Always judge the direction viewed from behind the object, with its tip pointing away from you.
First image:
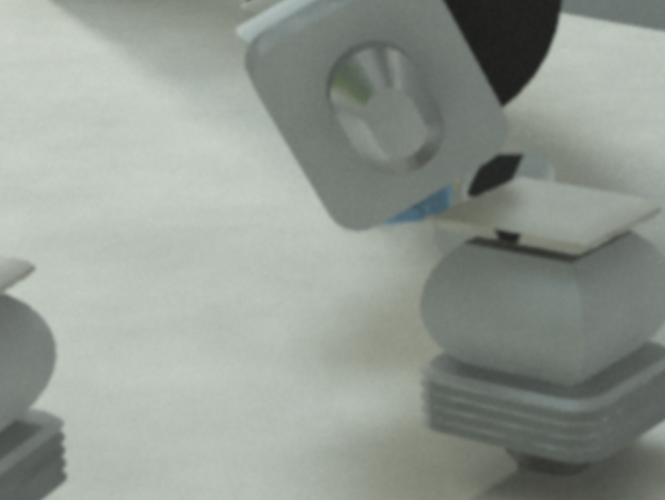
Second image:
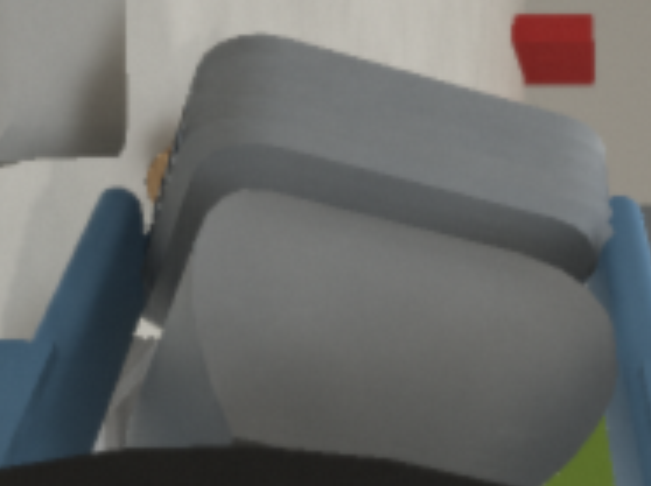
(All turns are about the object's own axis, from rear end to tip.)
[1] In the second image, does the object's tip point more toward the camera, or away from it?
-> Away
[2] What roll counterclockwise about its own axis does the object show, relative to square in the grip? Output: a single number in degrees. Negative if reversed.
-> -21
